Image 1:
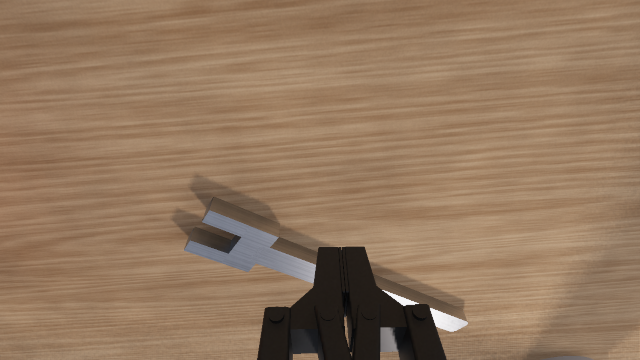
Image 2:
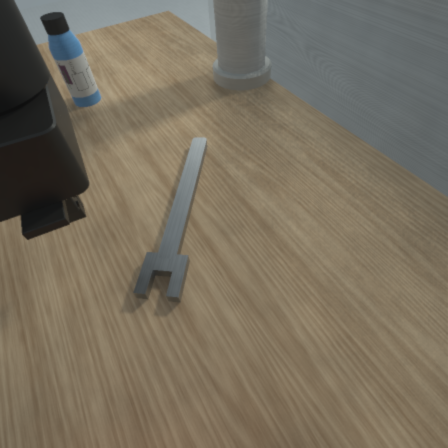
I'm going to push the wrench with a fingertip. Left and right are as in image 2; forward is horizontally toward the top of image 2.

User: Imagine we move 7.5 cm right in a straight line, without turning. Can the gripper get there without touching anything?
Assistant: Yes
